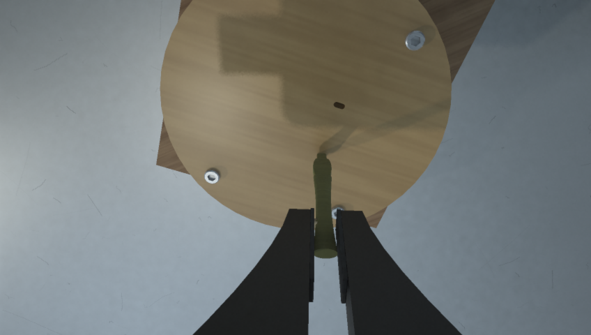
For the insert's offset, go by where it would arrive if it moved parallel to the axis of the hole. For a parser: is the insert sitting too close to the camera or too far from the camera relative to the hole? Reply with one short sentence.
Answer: It is too far from the camera.
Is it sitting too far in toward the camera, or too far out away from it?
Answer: Too far out away from it
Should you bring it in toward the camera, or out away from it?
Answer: In toward the camera
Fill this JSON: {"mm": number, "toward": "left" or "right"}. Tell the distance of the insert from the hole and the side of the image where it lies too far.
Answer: {"mm": 8.3, "toward": "left"}
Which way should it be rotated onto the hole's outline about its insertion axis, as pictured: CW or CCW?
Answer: CW
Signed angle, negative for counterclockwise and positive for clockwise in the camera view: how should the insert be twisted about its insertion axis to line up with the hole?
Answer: 17°
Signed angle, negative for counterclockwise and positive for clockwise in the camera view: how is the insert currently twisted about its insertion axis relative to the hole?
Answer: -17°
